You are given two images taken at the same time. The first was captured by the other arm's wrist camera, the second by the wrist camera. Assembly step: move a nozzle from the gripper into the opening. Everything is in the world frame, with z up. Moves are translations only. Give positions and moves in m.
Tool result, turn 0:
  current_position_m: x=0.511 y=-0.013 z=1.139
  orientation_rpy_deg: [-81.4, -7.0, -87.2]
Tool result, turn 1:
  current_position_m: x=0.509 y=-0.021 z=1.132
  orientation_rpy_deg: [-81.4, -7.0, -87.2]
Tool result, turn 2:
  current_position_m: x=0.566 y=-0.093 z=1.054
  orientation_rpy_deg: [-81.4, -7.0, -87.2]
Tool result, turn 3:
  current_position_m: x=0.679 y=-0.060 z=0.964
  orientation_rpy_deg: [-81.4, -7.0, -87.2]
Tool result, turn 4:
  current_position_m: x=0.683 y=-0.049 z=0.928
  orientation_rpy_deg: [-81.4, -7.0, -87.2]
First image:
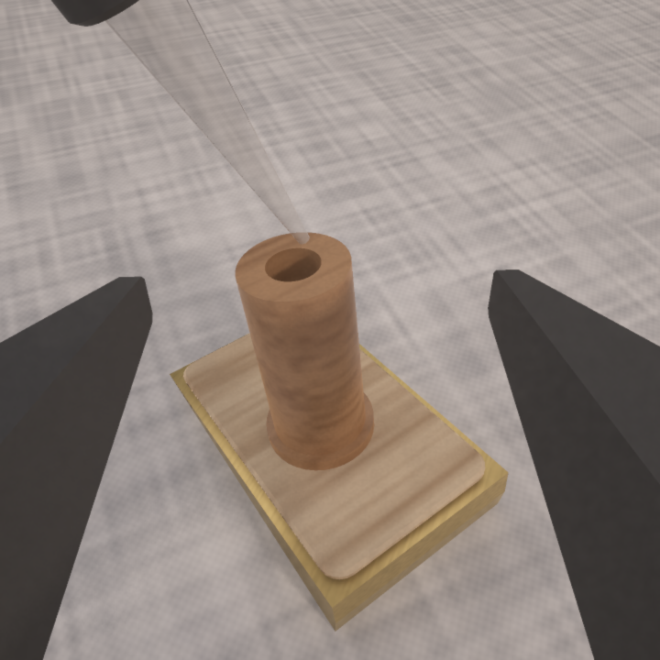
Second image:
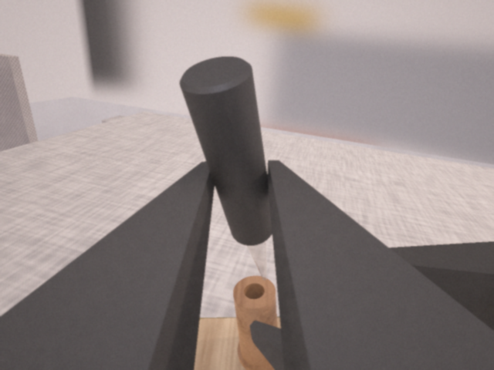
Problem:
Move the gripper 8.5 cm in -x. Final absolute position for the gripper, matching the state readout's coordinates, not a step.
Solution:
x=0.598 y=-0.049 z=0.928
